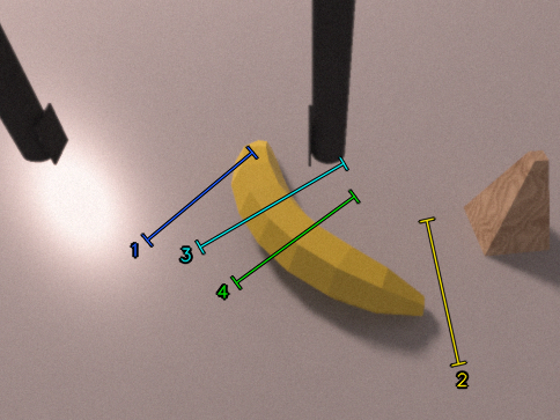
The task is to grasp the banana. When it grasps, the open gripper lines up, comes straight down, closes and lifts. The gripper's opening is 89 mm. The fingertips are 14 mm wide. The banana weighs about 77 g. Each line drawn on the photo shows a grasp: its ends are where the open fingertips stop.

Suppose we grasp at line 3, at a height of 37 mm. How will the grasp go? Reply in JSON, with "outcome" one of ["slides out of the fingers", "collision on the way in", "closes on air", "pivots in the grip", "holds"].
{"outcome": "closes on air"}
